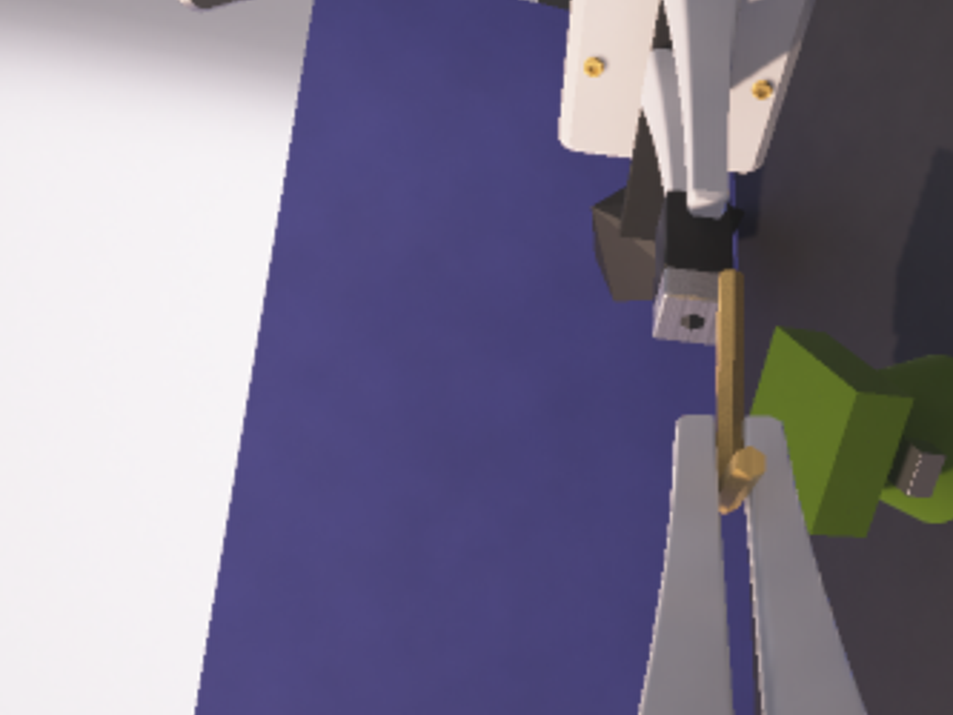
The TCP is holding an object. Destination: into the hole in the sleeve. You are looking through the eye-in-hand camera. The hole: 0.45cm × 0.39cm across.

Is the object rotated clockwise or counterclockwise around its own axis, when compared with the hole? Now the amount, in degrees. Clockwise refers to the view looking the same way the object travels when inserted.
Can't tell exactly from this view: somewhere between 39.0° clockwise and 7.0° counterclockwise. A closer look or another angle would help.

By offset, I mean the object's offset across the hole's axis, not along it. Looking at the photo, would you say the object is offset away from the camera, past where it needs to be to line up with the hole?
No

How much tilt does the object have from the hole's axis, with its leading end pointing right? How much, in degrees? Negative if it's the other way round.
2.4

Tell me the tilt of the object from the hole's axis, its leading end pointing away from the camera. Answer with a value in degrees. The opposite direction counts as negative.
-6.1

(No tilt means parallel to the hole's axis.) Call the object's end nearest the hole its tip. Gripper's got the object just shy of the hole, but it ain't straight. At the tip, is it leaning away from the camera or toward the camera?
Toward

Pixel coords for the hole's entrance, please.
(692, 322)

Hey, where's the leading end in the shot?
(731, 275)

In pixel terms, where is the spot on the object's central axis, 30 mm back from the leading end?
(728, 477)

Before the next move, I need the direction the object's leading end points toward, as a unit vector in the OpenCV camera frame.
[0.08, -0.85, 0.52]

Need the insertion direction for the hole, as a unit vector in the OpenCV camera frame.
[0.05, -0.79, 0.62]

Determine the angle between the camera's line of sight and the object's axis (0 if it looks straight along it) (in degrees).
56.3°

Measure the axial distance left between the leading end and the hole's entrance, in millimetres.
3.9 mm

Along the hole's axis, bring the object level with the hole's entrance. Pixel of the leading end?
(730, 254)
